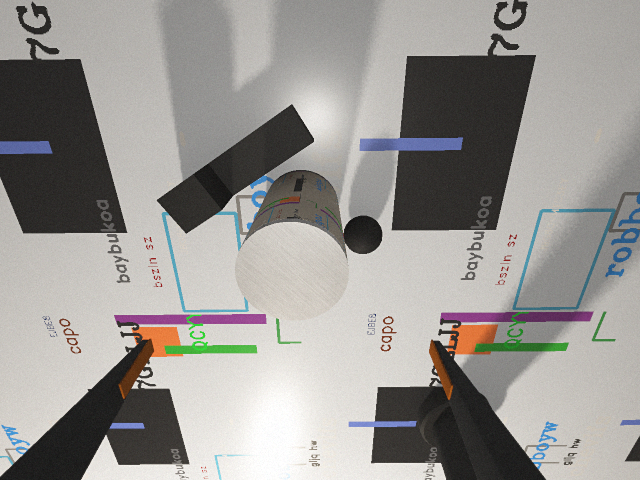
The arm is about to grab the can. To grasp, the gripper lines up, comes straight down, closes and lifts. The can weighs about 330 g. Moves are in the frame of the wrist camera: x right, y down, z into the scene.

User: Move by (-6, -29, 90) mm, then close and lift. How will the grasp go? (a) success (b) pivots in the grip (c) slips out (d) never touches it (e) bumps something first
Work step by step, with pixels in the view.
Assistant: Open fingertips: (213, 255) and (374, 256)
Their height above the table: 98 mm
Way in: clear.
The fingers overlap it by 24 mm from their tips.
Width at the pads: 65 mm
Once gripped, the pads press on it head-on.
Weight: about 330 g
Center of mass: (298, 232), 2 mm horizontally from the middle of where it's gripped
The pads can hold that.
Answer: a
